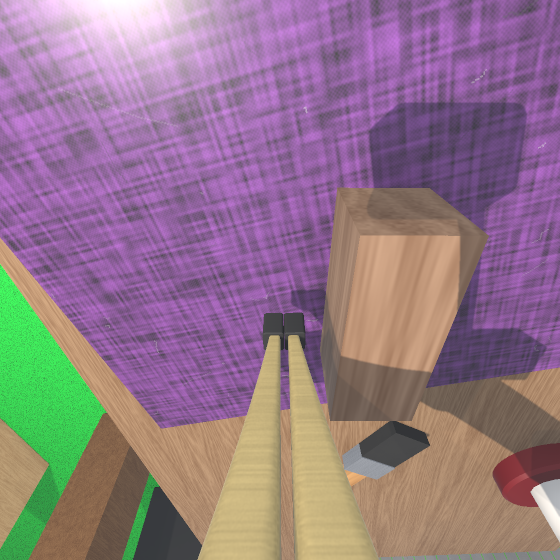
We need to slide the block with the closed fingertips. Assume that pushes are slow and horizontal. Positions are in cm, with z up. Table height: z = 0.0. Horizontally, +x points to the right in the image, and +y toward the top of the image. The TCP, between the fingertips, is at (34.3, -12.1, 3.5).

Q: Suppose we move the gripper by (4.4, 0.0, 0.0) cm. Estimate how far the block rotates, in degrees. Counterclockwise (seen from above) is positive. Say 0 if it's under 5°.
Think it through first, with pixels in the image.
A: The push goes from (283, 321) to (369, 320).
In the image, it goes mostly right.
The center of mass is at (376, 311). Projected to the push's height, it's at (380, 321).
The push's line passes through the center of mass.
Pushing right, through the center of mass, slides it with almost no turn.
Answer: 0
